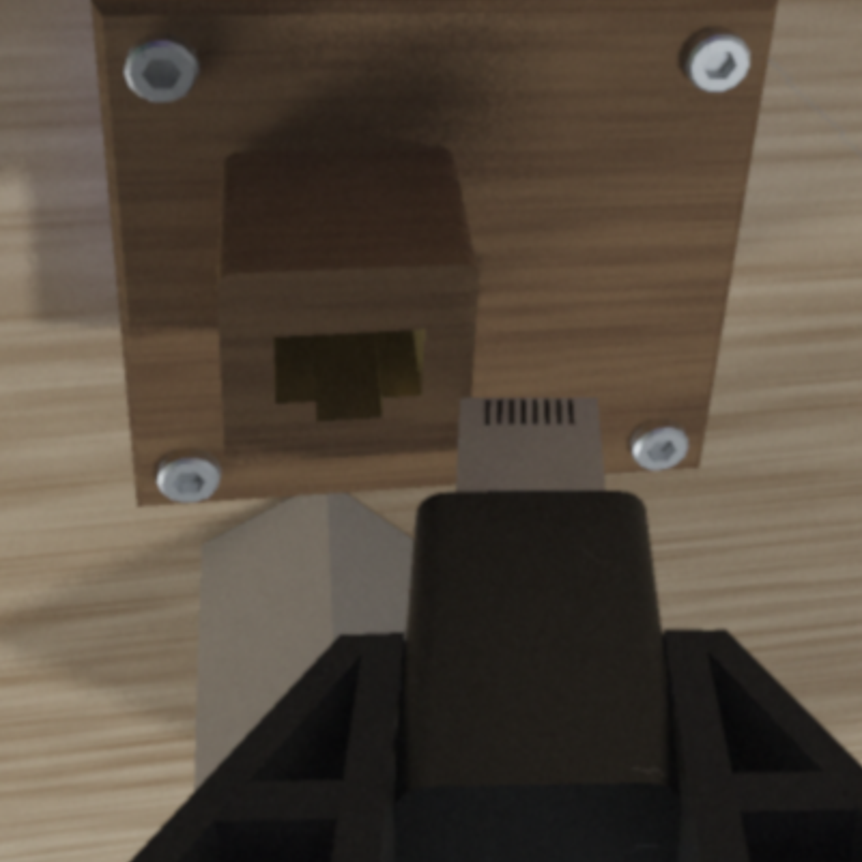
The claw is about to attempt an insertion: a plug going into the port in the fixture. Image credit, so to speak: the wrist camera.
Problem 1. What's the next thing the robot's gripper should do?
Swing the plug's back end 7 deg to the right and 7 deg away from the viewer, pivoting on its leading end. Roll it 3 deg clockwise, as seen from its back end. Shift the plug 14.0 mm to the left and 9.0 mm toward the viewer. Then slide it straight in.
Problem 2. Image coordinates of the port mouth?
(349, 367)
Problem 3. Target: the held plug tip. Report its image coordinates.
(528, 427)
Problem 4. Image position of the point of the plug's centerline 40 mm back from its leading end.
(536, 827)
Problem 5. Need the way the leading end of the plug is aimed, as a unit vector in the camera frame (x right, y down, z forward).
[-0.04, -0.41, 0.91]
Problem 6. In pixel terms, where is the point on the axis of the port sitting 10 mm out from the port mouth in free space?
(355, 452)
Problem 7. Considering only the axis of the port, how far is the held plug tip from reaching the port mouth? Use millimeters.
1.3 mm
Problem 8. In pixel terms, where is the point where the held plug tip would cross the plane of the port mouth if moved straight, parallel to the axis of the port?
(526, 417)
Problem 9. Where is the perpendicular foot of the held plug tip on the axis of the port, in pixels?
(350, 377)
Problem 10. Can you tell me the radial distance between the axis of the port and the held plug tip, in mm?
16.6 mm
